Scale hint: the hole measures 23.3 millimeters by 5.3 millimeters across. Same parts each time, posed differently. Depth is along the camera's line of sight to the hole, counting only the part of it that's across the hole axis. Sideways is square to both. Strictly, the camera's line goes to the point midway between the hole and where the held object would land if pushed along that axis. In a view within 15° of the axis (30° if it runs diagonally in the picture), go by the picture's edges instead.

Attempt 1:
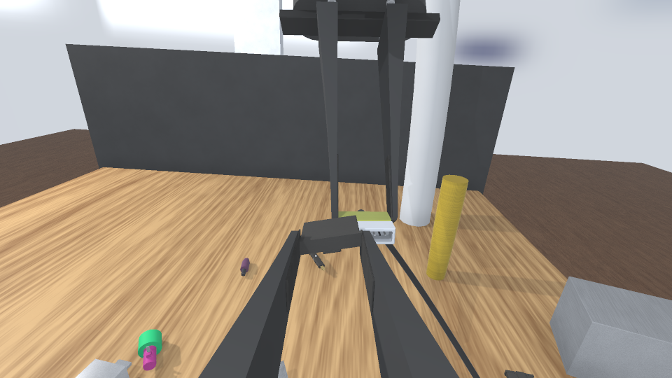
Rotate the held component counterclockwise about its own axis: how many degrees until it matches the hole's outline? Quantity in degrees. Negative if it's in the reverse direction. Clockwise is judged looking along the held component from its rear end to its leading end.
-9.2
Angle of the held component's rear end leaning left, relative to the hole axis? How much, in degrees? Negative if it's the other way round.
0.0
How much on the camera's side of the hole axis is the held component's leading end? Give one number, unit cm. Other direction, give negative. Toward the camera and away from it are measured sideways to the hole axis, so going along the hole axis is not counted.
1.04
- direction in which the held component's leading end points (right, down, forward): [-0.03, -0.28, 0.96]

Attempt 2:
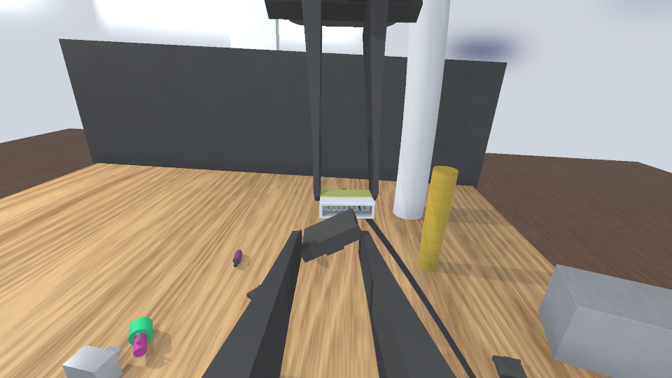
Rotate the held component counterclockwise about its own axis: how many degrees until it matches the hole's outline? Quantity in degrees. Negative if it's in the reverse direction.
-25.2
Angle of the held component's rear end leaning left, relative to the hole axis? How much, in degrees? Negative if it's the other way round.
-0.8
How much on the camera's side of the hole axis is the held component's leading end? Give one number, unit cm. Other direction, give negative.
-0.10
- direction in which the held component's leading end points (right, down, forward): [-0.05, -0.31, 0.95]

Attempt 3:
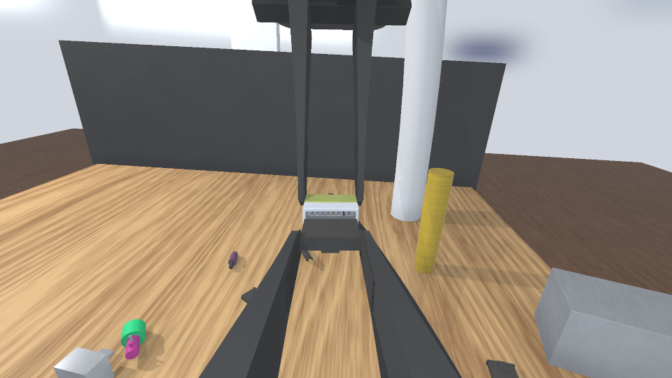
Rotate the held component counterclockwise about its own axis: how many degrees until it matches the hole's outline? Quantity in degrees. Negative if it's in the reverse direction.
0.0
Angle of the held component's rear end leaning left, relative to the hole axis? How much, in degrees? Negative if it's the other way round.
0.0
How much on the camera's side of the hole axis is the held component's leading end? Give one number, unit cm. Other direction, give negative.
0.00
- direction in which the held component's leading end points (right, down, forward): [-0.03, -0.28, 0.96]

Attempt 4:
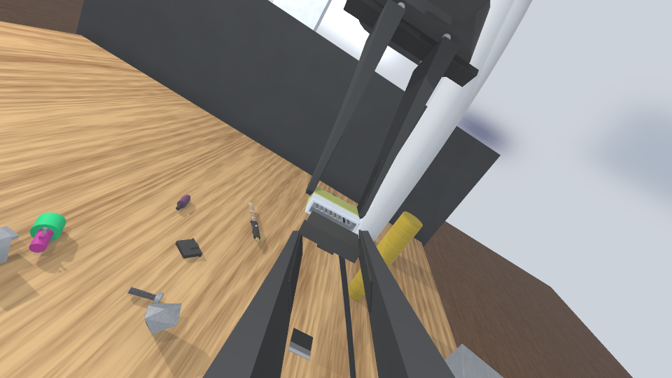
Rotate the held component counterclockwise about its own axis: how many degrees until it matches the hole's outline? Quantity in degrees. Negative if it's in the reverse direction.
-1.4
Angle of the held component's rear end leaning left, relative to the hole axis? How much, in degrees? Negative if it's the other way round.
4.2
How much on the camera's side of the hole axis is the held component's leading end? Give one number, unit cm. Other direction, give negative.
0.00
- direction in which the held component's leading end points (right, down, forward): [0.05, -0.16, 0.99]

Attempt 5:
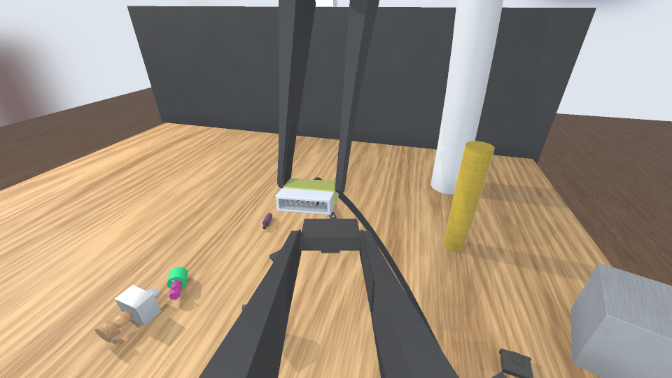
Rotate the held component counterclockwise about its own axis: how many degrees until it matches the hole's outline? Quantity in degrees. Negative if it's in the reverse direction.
0.5
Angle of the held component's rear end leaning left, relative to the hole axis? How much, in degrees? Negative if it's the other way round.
-6.8
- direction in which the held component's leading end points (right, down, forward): [-0.03, -0.28, 0.96]

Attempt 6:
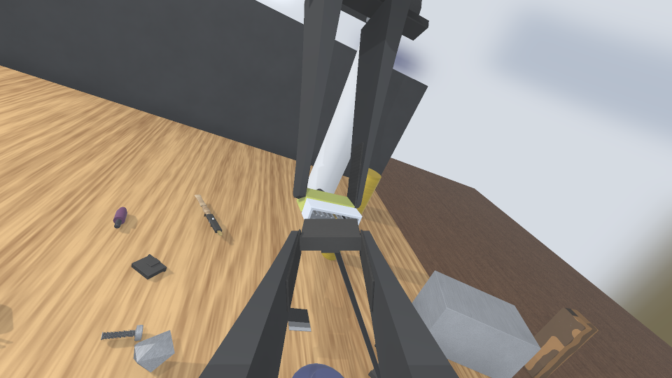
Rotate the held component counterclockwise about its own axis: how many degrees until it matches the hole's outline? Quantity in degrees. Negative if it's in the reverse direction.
-18.7
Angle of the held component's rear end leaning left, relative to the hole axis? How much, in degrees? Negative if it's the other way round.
10.7
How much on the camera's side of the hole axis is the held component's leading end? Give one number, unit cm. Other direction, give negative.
0.20
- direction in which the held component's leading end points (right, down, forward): [-0.03, -0.28, 0.96]

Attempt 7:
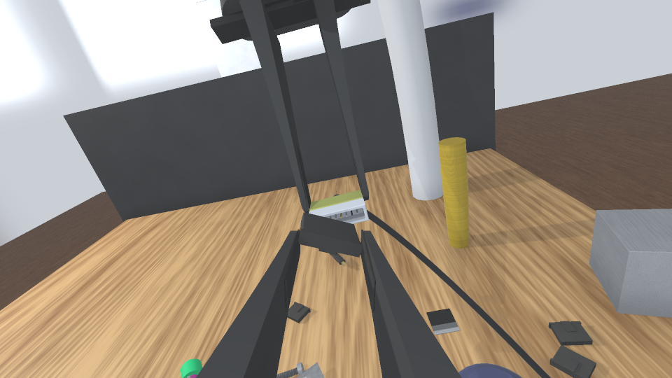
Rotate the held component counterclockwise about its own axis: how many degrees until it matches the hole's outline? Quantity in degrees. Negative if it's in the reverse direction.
31.0
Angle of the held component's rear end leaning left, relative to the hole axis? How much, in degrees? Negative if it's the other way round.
-3.8
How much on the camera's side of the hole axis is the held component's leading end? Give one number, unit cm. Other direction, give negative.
-0.09
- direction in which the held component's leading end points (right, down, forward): [-0.09, -0.30, 0.95]

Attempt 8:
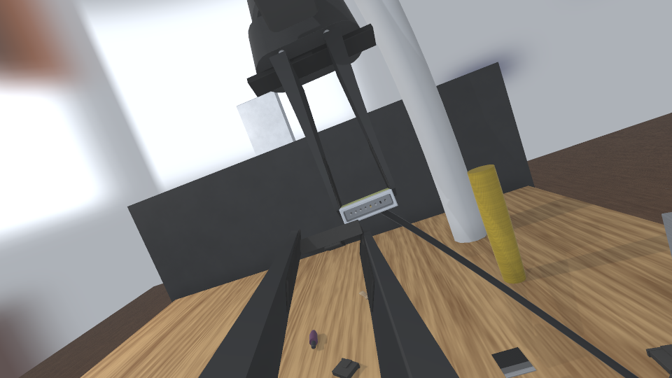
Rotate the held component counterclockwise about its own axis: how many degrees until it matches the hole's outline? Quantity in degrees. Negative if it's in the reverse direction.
1.8
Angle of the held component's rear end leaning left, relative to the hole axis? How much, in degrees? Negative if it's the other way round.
5.9
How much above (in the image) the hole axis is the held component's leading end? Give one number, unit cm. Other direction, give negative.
-1.35
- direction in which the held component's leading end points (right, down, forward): [0.17, 0.22, 0.96]
